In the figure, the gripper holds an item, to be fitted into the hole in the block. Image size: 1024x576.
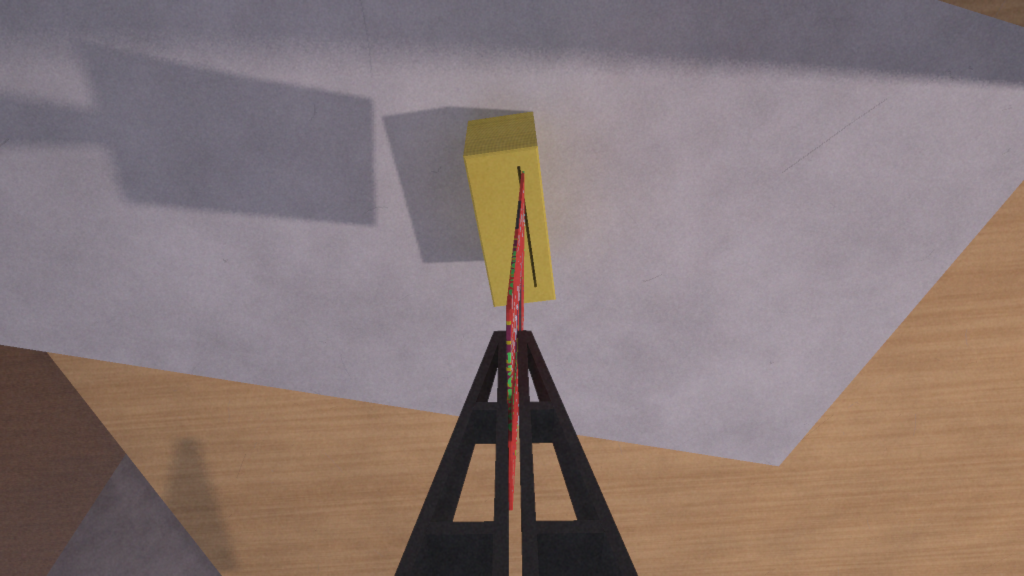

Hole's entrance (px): (527, 231)
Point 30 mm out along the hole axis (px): (530, 275)

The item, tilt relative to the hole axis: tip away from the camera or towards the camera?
Away

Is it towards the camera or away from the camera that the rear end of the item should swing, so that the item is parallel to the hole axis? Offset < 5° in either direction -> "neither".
Away
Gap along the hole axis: 26.7 mm

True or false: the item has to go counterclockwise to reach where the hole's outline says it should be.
True.

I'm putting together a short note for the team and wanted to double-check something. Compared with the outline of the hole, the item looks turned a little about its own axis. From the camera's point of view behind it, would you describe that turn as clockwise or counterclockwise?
Clockwise
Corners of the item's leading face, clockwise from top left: (521, 174), (524, 174), (524, 313), (521, 312)
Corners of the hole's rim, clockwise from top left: (517, 169), (520, 168), (536, 285), (534, 285)
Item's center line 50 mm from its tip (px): (516, 327)

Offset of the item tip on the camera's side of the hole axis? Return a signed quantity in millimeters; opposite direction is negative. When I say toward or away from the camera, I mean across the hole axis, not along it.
9.0
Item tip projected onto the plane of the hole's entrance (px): (520, 211)
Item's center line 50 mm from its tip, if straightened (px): (528, 347)

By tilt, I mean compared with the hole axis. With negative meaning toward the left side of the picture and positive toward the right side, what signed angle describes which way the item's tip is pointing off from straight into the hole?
+3°

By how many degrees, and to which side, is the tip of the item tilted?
3° to the right
